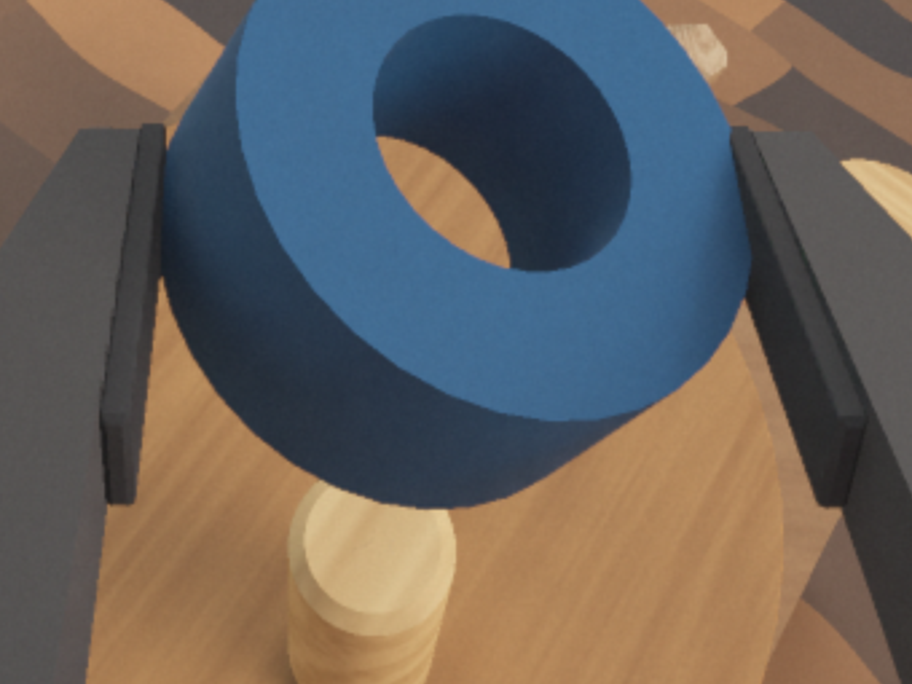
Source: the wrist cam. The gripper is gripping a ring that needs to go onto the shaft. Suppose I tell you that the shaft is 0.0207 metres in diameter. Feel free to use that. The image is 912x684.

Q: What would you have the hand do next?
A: Swing the ring's tail end 20 deg left, pivoting on its leading end. Move the ring 1.0 mm right and 1.4 mm to the far side. Then push it straight on.

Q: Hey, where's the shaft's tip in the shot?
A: [372, 541]

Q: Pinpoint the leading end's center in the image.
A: [396, 250]

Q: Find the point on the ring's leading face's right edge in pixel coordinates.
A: [620, 324]

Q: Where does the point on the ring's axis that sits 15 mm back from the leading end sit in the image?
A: [474, 168]

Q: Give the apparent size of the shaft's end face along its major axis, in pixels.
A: 142

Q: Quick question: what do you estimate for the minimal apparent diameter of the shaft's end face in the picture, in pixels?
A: 135

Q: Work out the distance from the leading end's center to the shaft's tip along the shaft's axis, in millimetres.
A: 77.3

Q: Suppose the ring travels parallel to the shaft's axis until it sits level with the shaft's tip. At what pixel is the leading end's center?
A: [363, 551]
